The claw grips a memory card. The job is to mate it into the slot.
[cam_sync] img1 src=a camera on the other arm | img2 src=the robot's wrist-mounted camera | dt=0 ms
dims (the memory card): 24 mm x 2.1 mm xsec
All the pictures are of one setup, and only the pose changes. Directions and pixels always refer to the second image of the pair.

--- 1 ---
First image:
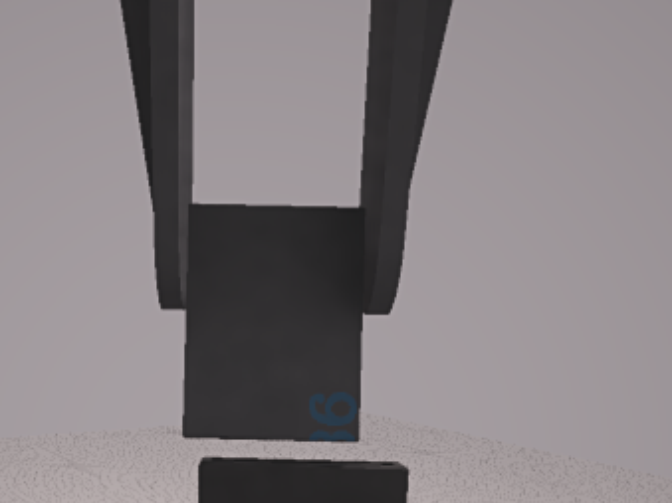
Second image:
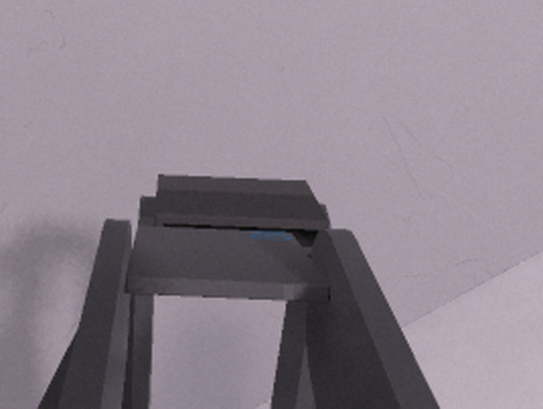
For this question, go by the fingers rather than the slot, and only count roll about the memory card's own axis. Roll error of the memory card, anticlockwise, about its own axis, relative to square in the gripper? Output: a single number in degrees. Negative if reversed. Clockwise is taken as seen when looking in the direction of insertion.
0
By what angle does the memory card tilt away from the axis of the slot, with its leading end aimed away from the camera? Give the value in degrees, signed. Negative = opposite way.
8
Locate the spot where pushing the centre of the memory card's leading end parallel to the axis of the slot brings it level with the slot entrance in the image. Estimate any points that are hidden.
[213, 229]
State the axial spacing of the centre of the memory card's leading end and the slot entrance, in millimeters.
2.7 mm

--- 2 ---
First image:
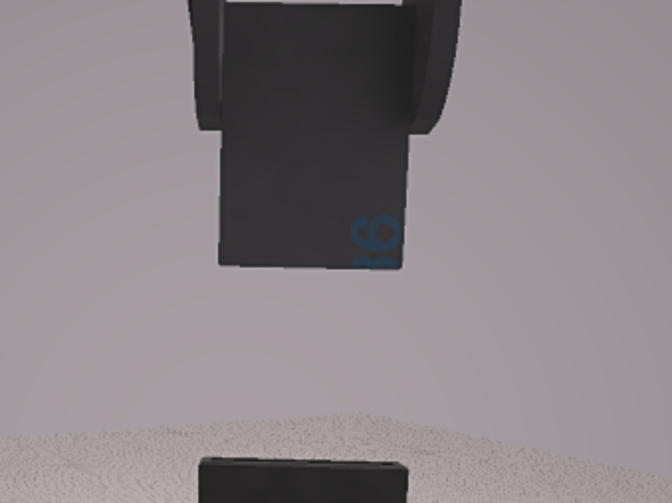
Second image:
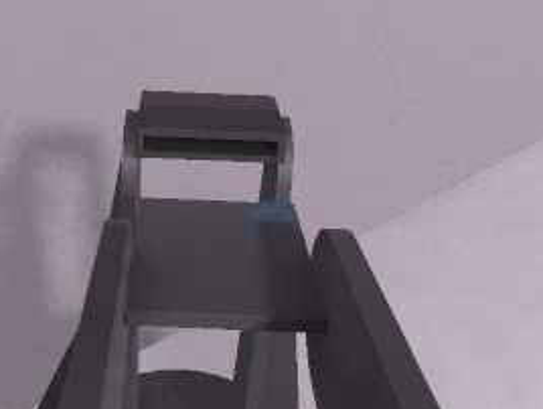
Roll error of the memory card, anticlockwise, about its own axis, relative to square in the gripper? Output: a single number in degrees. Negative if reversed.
0
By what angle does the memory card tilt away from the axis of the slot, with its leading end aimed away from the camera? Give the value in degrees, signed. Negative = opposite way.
0
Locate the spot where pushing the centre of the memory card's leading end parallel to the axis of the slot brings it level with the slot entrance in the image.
[210, 146]
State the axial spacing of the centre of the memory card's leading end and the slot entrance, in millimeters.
25.7 mm

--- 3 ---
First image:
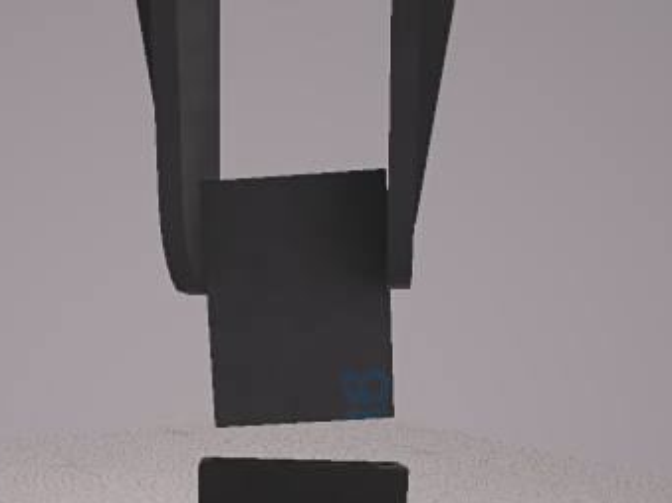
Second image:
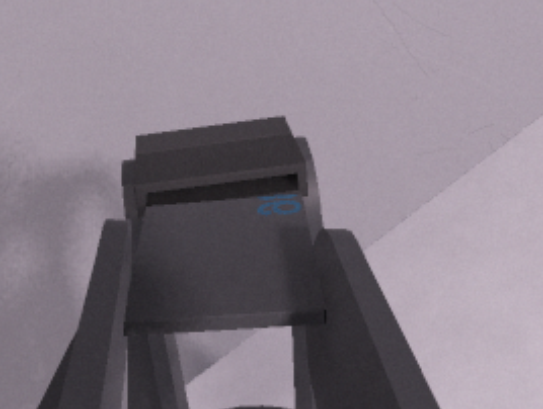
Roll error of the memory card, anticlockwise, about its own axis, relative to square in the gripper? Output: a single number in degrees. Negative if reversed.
9
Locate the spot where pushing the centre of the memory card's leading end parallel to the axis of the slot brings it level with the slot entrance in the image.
[221, 191]
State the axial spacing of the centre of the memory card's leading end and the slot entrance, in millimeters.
5.3 mm

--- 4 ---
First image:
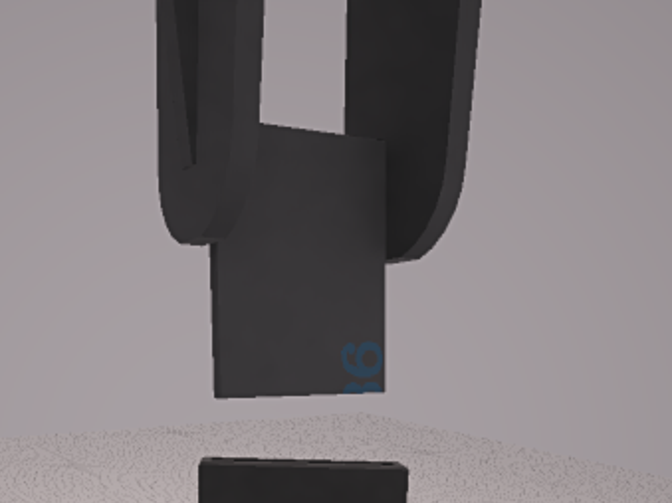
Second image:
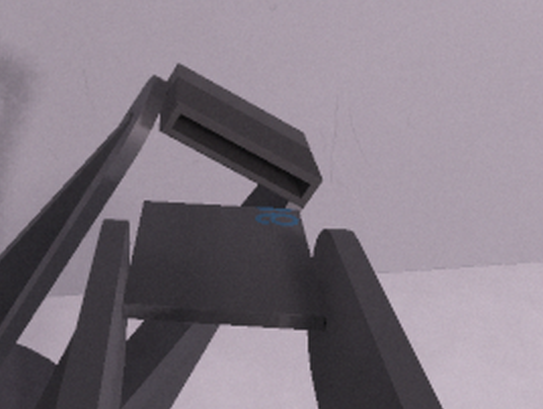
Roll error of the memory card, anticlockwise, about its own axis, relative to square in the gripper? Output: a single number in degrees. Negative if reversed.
0
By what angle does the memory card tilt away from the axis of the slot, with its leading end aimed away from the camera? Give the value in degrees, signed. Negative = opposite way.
3
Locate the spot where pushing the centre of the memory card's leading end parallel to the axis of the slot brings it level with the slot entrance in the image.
[218, 186]
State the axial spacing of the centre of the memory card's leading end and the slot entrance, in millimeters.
9.2 mm

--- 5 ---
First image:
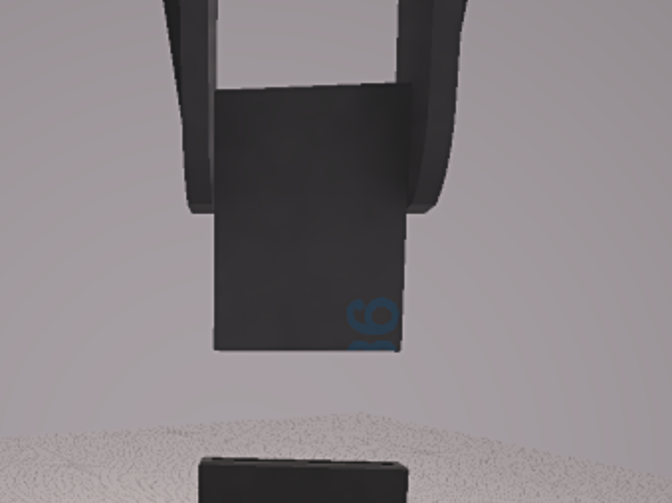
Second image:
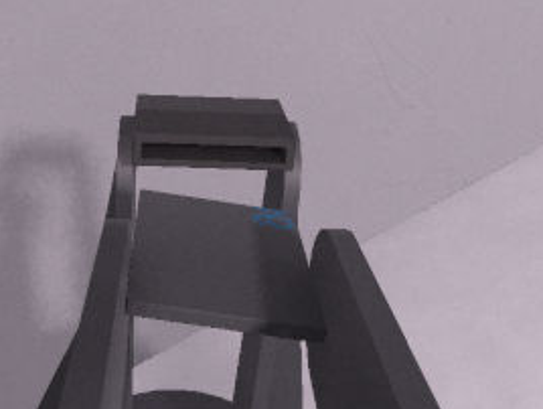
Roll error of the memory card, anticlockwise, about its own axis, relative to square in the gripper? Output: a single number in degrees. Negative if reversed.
-7
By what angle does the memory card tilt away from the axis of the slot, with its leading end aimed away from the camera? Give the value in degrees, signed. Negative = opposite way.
-1
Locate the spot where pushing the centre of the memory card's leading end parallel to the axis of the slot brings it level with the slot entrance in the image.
[211, 170]
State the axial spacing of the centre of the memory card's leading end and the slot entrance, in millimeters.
14.8 mm
